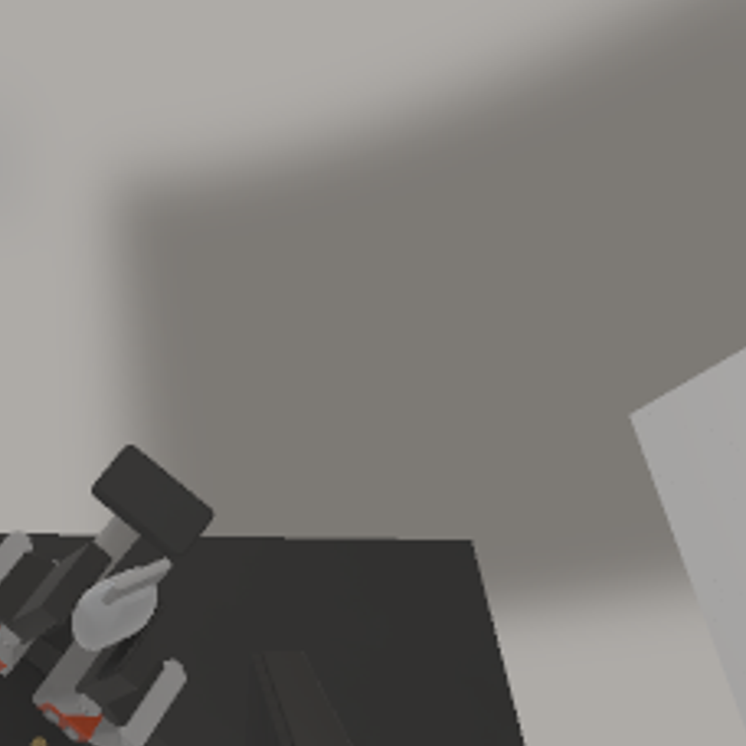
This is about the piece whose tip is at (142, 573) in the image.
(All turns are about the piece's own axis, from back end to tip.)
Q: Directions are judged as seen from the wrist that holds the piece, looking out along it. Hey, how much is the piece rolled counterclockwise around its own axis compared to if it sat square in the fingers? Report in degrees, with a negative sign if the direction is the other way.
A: 28

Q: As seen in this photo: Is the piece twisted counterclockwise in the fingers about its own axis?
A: No

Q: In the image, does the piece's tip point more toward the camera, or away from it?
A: Toward
